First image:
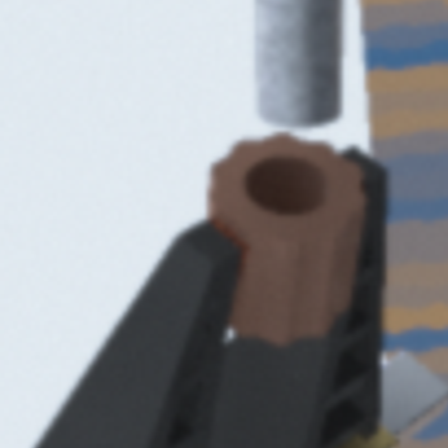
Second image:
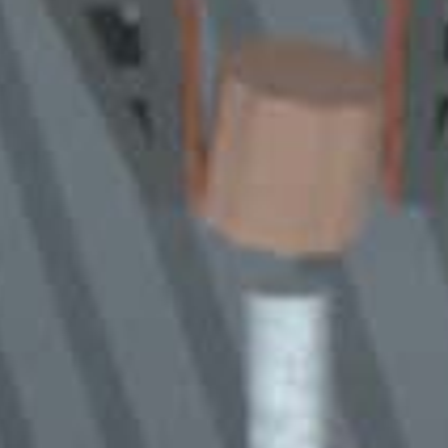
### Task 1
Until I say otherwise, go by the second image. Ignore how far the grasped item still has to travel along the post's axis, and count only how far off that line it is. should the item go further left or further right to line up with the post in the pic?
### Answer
further right
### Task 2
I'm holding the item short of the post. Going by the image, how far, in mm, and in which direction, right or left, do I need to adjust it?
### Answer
0.8 mm, right
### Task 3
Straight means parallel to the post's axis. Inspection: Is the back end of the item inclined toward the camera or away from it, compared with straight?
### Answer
The back end is inclined 16° toward the camera.
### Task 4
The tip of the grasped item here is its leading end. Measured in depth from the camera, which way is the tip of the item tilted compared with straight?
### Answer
Away from the camera
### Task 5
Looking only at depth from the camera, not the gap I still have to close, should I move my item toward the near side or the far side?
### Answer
Toward the far side.
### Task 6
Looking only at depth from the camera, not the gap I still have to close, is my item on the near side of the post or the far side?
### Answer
It's on the near side.
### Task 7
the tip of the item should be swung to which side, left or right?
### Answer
right
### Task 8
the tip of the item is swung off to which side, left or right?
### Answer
left
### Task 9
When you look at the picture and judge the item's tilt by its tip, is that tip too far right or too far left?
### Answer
The tip is too far left.
